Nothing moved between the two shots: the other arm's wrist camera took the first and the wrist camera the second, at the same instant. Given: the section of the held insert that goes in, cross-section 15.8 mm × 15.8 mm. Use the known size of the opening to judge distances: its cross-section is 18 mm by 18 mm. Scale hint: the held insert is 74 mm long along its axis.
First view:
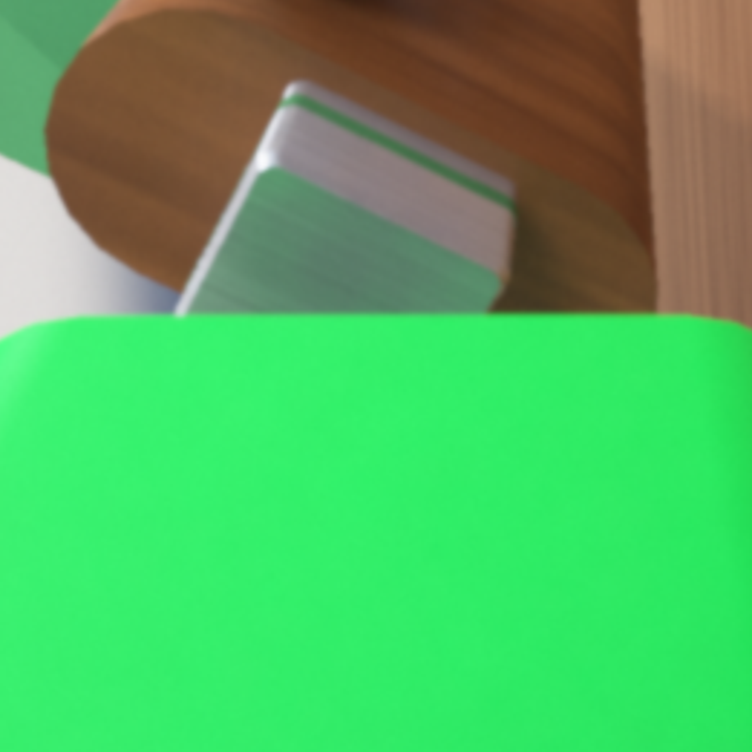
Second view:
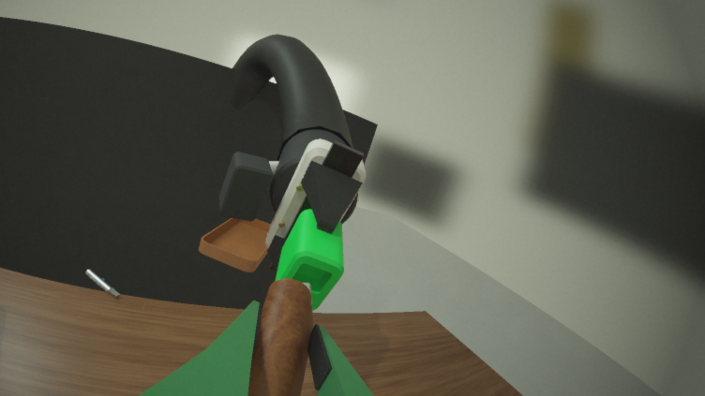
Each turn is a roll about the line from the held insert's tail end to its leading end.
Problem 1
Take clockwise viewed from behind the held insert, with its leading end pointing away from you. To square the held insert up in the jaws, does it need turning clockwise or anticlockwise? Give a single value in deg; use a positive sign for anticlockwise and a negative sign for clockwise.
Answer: -28.0
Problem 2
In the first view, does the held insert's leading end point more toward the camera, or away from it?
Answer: toward
